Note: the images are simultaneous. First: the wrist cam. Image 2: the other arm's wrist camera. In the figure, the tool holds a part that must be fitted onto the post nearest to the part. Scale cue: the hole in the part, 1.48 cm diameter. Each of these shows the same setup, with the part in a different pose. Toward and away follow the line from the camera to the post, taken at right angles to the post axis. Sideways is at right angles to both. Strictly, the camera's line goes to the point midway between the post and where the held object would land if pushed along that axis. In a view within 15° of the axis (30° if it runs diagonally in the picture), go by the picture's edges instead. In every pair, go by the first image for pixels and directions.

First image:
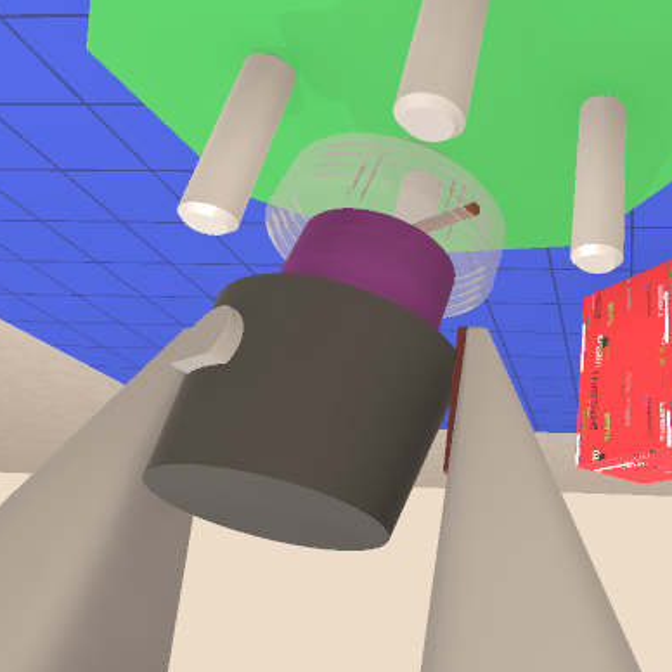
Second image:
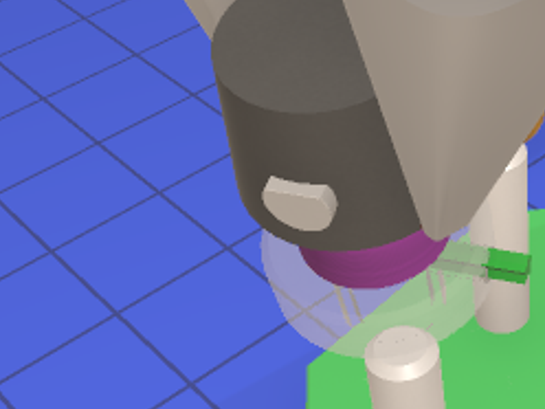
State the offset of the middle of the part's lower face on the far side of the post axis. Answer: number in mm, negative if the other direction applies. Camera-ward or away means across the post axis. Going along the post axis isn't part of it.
0.0

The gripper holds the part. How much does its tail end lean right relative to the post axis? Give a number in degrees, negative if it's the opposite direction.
-8
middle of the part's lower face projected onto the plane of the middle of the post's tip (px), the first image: [428, 125]
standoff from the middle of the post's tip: 12.5 mm

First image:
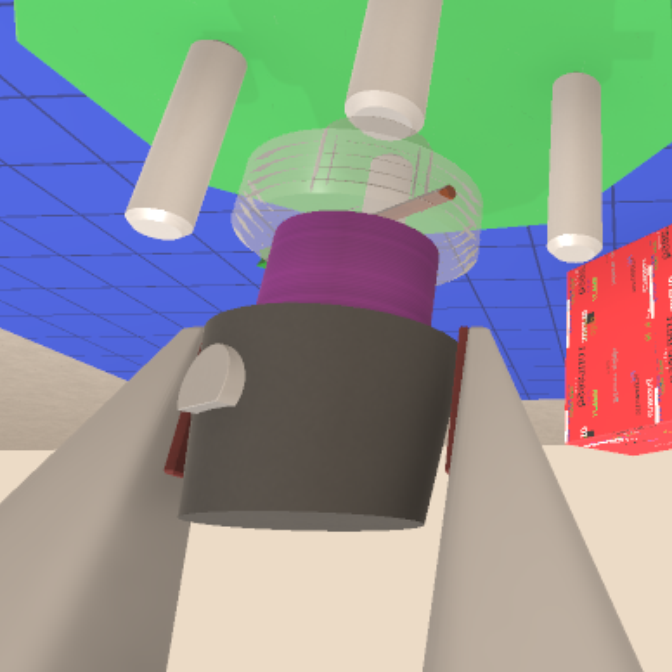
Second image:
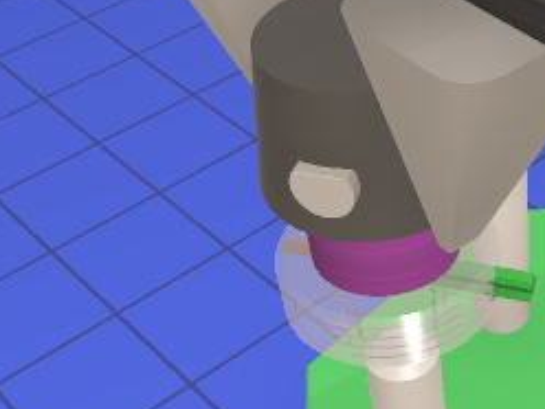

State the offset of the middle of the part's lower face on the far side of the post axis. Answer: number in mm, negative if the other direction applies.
0.0

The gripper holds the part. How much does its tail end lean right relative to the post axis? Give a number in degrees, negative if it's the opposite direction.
0
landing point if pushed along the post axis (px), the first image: [383, 124]
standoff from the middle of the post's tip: 5.3 mm
